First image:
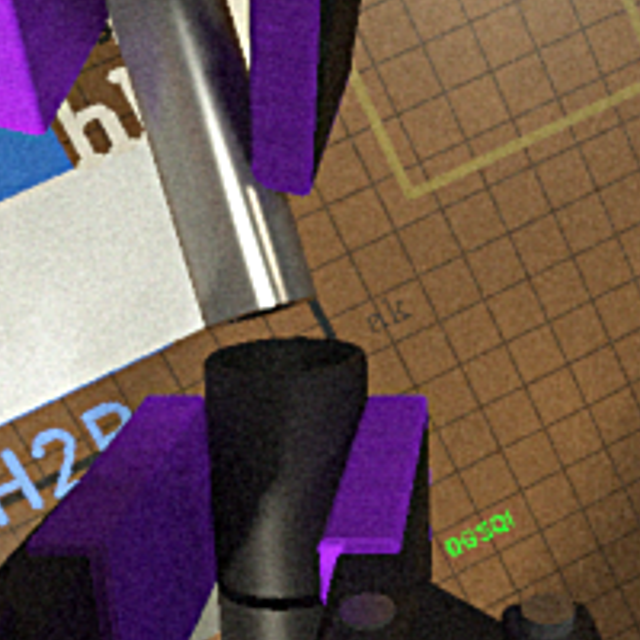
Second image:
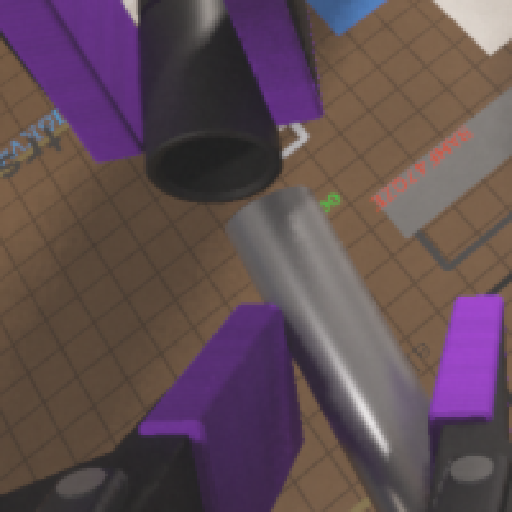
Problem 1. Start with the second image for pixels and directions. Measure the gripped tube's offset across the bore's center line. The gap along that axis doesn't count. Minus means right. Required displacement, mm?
7 mm
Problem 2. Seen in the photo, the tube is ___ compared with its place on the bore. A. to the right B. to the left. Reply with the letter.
A
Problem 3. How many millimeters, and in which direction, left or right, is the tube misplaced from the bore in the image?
7 mm, right
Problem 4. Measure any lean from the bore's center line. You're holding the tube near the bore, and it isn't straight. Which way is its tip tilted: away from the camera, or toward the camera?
toward
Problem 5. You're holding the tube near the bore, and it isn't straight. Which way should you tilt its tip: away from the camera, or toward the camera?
away
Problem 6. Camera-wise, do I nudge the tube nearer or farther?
nearer
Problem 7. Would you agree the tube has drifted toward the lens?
No
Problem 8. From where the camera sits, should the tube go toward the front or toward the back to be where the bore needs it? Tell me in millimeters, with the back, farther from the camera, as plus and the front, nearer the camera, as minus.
-9 mm
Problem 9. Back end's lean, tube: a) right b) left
a
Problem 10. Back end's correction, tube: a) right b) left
b
